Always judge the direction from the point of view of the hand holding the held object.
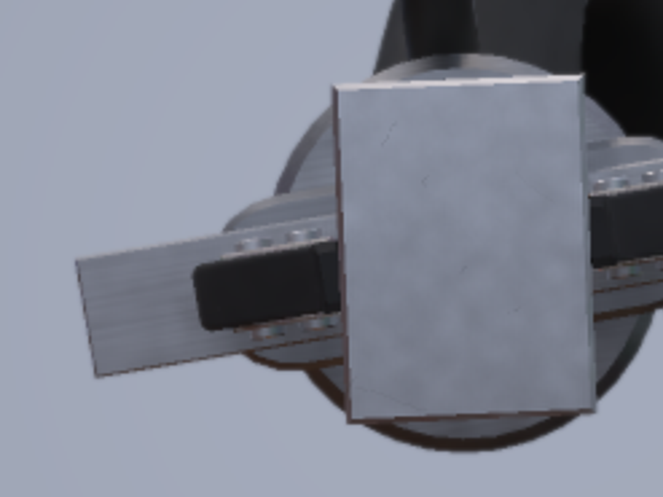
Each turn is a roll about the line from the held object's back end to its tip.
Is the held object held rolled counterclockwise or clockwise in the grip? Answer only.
Counterclockwise
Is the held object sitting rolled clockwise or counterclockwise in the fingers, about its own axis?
Counterclockwise
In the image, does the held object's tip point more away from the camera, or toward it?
Toward
